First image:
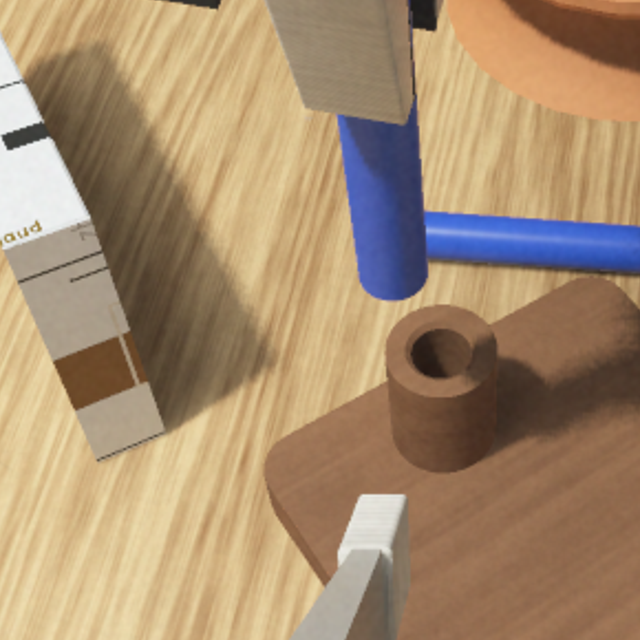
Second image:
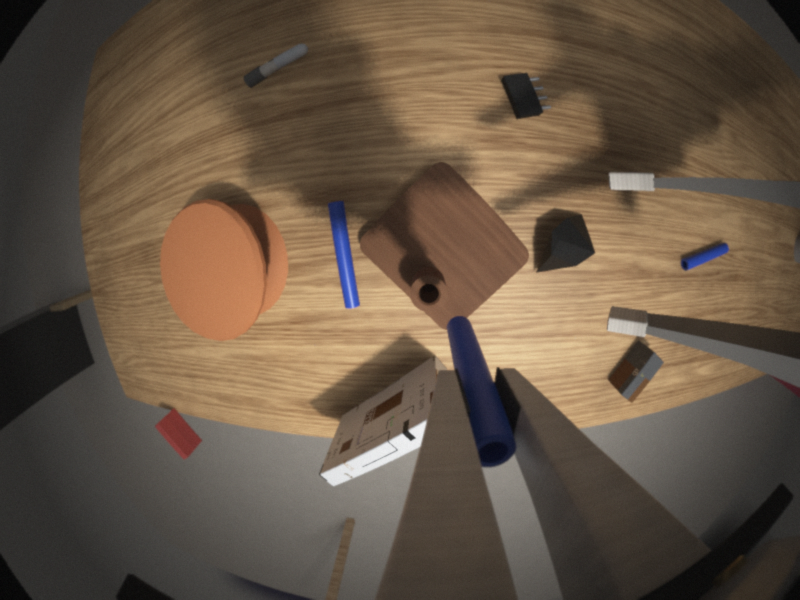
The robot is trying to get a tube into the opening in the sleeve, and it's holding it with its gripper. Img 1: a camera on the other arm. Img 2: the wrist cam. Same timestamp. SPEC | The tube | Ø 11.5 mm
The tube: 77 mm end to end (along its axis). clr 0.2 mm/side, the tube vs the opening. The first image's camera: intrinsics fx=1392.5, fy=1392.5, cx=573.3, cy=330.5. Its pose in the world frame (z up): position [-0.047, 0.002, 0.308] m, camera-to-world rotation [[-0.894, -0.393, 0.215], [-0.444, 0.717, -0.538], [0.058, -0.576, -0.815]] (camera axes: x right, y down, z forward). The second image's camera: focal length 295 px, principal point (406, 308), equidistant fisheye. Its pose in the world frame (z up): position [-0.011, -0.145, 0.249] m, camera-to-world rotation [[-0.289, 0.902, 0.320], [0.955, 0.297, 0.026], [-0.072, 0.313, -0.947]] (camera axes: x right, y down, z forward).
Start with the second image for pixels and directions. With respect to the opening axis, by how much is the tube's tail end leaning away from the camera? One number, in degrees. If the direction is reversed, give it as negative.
1
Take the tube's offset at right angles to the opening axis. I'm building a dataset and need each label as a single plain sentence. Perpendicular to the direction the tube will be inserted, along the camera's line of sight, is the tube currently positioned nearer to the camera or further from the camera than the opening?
It is positioned further from the camera.
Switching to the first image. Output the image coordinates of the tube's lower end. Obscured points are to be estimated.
(393, 273)
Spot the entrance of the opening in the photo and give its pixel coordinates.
(441, 350)
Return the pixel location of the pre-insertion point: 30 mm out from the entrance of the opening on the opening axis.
(438, 255)
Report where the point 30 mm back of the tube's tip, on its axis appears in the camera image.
(381, 152)
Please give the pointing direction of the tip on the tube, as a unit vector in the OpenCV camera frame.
[-0.05, 0.56, 0.83]
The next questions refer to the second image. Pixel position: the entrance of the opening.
(428, 294)
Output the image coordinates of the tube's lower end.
(459, 327)
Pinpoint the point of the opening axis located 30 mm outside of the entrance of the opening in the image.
(428, 310)
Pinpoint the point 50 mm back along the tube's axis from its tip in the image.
(476, 389)
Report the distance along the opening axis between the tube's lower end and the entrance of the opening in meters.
0.041 m
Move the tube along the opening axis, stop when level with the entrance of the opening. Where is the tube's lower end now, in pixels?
(452, 301)
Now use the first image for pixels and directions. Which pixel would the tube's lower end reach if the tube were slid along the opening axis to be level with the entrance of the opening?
(404, 405)
